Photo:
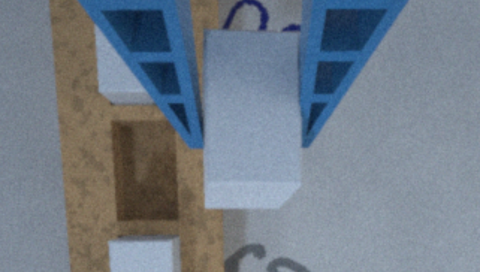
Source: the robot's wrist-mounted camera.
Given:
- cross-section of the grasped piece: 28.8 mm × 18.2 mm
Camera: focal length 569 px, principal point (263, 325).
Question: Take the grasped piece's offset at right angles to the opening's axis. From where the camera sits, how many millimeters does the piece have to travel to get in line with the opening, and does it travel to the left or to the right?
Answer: 29.3 mm, to the left

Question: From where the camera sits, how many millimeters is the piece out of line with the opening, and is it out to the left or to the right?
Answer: 29.3 mm, to the right

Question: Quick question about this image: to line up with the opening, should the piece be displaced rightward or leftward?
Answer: It should be displaced leftward.

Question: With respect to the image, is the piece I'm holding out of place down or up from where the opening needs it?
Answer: up

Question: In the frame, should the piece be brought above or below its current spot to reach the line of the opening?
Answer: Below

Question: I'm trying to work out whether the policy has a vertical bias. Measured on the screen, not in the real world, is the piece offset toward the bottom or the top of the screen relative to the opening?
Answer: Top

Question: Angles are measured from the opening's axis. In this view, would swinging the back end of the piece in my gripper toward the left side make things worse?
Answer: No

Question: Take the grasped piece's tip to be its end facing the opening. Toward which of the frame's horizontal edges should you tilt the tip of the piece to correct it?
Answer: Toward the top edge

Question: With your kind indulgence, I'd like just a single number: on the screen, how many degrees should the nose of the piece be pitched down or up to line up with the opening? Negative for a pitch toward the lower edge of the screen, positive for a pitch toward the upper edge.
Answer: +8°
